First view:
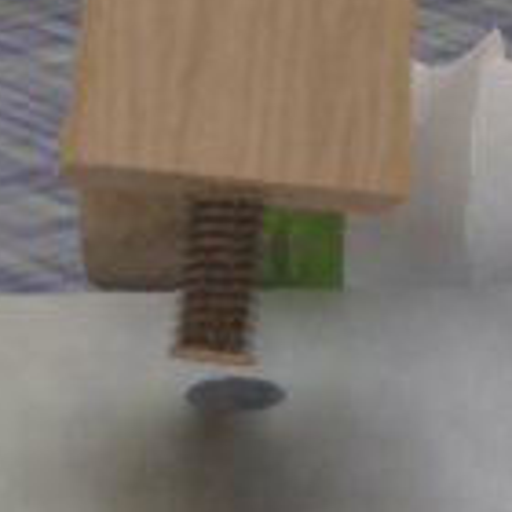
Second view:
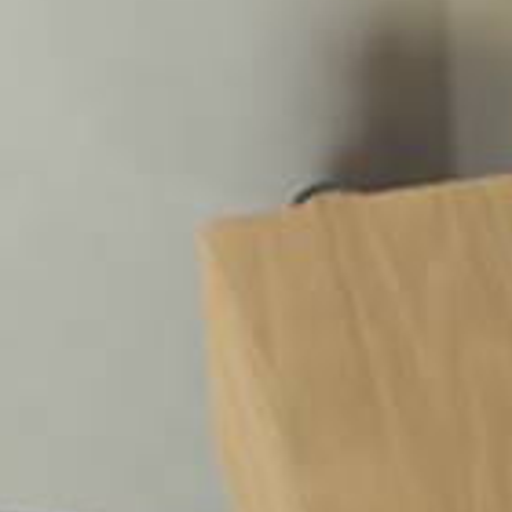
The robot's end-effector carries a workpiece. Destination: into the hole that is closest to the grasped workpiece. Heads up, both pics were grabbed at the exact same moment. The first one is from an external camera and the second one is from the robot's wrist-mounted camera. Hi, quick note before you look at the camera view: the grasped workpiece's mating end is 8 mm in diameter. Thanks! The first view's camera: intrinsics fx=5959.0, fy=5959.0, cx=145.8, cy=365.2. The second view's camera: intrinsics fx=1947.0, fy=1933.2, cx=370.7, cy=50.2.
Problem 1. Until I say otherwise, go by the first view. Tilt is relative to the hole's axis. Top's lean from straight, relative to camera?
22° away from the camera.

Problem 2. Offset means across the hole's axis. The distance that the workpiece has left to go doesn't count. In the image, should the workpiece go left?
No

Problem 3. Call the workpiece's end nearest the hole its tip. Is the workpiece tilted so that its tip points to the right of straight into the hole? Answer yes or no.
no

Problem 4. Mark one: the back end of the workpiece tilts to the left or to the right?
right
